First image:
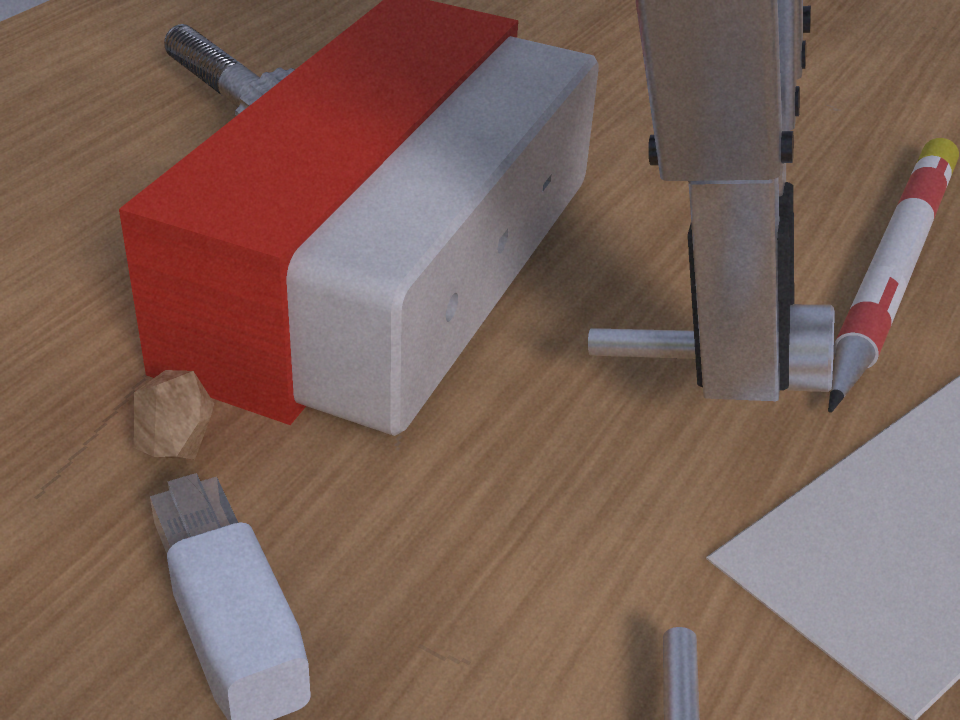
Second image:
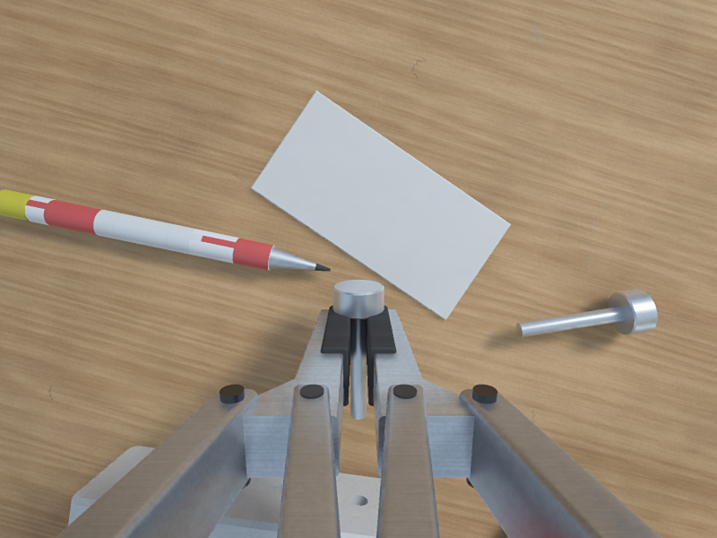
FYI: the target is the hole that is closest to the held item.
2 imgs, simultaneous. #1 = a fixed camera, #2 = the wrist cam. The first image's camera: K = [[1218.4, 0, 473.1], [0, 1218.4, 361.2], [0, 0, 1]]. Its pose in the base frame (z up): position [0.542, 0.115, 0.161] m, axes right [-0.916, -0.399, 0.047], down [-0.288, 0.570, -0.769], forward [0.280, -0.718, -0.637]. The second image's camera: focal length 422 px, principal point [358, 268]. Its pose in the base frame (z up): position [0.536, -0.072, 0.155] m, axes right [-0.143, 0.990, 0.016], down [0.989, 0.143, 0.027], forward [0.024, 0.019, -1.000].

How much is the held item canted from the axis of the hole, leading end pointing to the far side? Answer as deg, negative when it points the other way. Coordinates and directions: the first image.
1
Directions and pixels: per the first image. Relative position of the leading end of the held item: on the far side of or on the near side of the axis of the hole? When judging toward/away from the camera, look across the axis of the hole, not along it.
far side
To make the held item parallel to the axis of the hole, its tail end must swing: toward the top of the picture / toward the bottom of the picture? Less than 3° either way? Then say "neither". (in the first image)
down
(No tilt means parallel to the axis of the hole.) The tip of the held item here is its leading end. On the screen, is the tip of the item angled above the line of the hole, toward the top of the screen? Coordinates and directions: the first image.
No
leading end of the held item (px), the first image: [590, 341]
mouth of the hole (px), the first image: [452, 307]
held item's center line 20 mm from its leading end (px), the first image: [696, 344]
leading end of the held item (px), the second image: [358, 414]
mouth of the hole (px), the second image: [359, 500]
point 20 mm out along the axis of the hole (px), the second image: [367, 440]
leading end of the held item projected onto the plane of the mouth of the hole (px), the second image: [346, 495]
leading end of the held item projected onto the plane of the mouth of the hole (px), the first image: [460, 302]
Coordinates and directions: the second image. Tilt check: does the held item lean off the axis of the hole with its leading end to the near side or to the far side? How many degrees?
13° to the far side
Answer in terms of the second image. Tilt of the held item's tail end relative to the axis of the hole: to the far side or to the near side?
near side
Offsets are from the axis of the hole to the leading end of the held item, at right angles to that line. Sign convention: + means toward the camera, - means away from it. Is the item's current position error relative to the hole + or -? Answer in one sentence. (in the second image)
The error is -.
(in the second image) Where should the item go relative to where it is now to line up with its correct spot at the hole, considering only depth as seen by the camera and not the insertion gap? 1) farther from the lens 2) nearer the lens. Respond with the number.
2
